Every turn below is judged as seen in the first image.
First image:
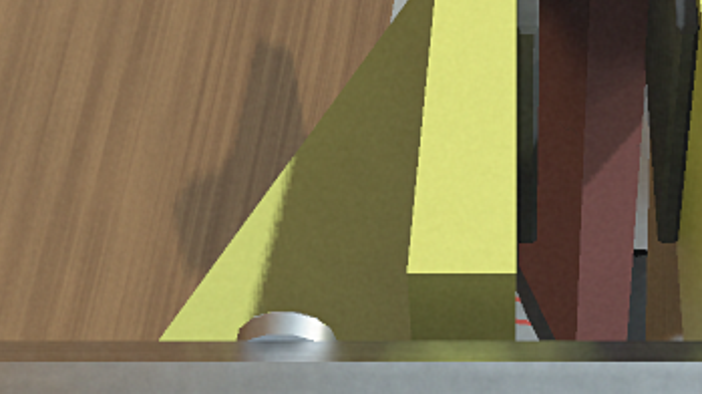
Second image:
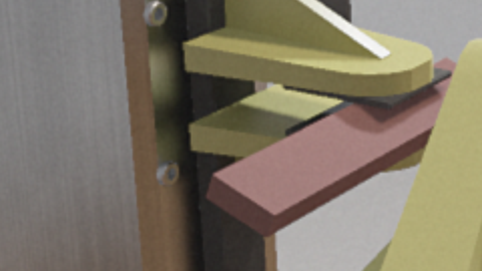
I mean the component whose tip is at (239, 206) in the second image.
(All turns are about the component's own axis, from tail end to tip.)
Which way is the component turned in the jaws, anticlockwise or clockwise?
anticlockwise

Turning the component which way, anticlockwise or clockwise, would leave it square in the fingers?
clockwise
